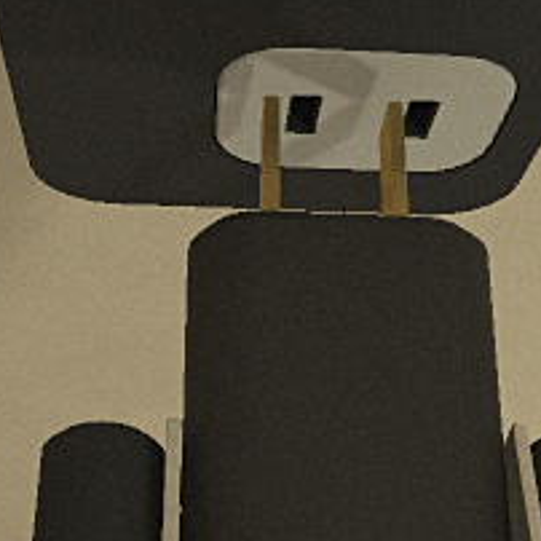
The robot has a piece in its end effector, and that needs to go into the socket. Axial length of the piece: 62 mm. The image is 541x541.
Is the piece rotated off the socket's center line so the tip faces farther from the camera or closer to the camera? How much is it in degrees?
Farther, 4 degrees
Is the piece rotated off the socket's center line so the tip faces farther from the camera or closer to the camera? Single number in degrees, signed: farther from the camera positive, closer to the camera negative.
4
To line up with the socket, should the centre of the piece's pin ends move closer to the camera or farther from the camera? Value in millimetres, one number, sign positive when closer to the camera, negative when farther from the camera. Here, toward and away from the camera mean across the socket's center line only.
-5
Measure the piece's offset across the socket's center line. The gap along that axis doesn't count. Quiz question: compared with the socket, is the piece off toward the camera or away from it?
Toward it
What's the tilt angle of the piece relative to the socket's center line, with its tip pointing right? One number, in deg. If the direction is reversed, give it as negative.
0
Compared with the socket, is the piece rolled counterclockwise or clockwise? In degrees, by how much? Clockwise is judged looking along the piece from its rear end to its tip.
0 degrees
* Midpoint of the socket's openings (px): x=361, y=117
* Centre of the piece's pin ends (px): x=330, y=113
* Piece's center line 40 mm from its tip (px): x=339, y=481
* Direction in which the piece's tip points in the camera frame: [-0.02, -0.92, 0.39]
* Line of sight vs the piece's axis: 56 degrees
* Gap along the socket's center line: 3 mm
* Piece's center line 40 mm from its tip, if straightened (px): x=336, y=490
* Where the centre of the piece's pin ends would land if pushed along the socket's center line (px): x=330, y=92
